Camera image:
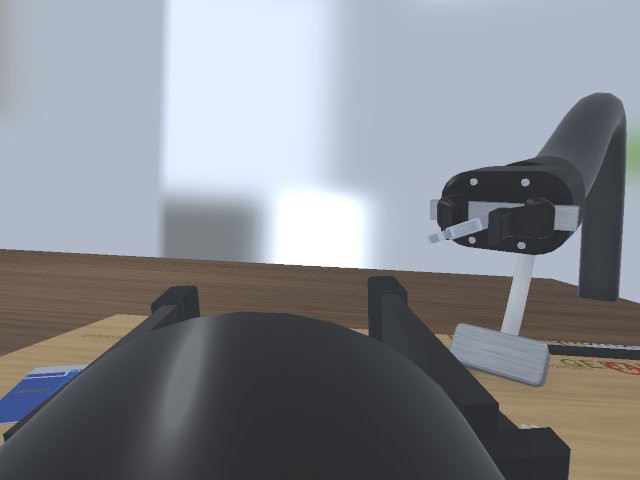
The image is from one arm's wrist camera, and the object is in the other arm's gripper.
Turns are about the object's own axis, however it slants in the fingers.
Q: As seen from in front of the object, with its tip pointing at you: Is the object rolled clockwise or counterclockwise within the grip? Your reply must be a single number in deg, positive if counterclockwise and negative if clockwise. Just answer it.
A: +23
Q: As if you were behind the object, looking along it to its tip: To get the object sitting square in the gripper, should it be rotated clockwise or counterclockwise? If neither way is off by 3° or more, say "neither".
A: Counterclockwise
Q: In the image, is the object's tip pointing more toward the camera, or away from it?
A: Toward
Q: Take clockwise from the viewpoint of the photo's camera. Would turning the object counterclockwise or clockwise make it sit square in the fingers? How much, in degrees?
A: Clockwise, 23°
